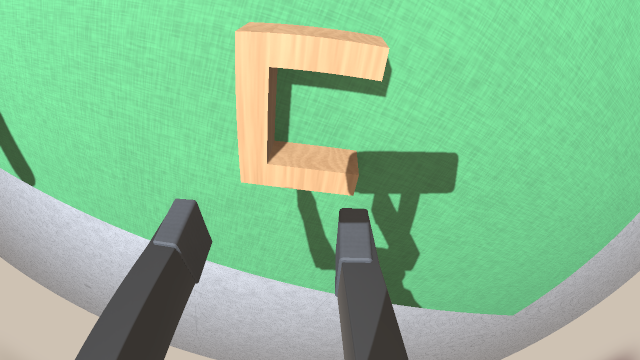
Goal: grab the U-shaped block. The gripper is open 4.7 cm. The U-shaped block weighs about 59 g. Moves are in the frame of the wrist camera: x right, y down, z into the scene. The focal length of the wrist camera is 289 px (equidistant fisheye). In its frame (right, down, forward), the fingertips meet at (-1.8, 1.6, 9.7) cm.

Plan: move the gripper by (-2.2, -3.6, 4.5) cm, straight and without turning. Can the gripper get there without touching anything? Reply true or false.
true

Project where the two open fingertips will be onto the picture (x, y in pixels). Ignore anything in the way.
(199, 140) and (286, 141)

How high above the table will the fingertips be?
4.4 cm

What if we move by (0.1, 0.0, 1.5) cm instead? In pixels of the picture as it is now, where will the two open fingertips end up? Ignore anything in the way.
(220, 217) and (336, 224)

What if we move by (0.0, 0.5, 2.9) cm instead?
(230, 224) and (333, 230)
